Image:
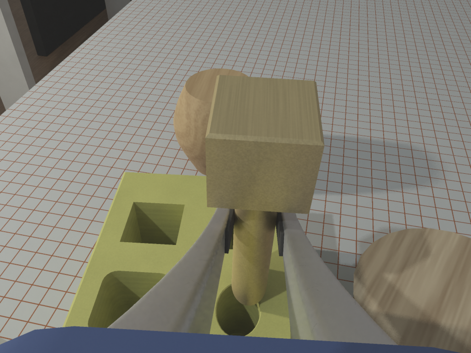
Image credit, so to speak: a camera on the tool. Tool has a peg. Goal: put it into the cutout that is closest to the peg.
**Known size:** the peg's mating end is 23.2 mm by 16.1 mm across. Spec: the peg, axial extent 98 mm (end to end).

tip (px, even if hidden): (249, 284)
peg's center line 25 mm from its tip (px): (252, 251)
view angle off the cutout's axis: 31°
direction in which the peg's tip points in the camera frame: [-0.03, 0.72, 0.70]
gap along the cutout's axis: 1.6 mm
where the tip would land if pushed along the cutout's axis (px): (248, 286)
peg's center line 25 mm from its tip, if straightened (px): (250, 249)
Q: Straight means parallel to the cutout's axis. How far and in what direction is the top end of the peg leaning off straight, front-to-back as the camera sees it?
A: 2° toward the camera
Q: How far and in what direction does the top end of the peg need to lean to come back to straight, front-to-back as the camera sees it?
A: 2° away from the camera
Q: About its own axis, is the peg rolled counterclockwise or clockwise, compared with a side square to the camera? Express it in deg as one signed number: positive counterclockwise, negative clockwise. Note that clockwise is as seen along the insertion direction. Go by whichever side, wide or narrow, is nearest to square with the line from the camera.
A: 2
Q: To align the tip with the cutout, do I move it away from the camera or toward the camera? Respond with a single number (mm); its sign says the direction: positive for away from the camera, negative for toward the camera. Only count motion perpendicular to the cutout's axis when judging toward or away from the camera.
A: -11.9
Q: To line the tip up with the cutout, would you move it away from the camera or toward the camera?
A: toward
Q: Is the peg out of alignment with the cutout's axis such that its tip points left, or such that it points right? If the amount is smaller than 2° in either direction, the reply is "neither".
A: neither
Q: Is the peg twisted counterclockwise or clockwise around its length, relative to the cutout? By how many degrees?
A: 0°
